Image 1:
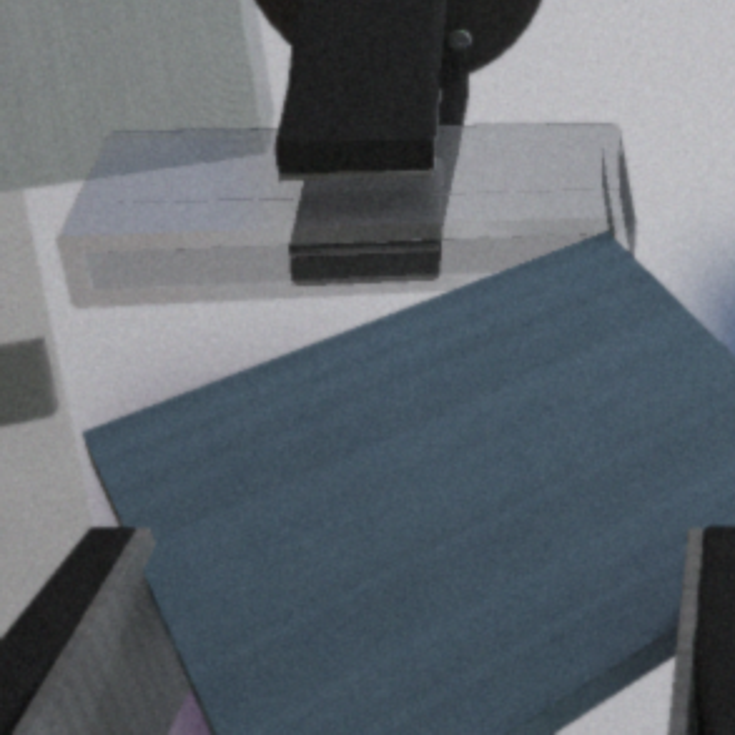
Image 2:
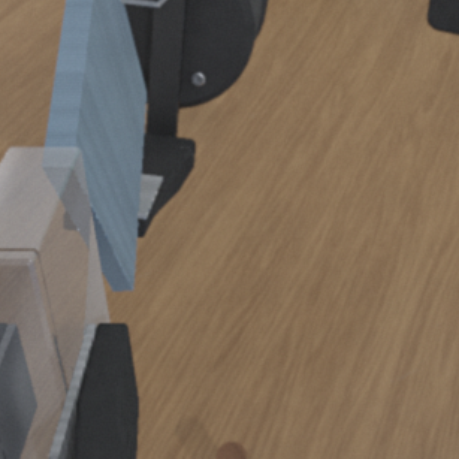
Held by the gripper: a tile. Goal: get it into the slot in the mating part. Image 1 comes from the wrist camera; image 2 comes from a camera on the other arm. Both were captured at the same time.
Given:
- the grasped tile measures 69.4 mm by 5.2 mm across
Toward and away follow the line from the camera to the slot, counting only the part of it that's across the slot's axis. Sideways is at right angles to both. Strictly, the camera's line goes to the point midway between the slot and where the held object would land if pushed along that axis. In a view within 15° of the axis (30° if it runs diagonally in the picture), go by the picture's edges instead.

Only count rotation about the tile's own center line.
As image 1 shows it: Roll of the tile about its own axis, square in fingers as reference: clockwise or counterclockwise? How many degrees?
9° clockwise

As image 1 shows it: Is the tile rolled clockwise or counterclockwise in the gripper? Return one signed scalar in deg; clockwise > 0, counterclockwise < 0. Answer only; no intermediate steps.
+9
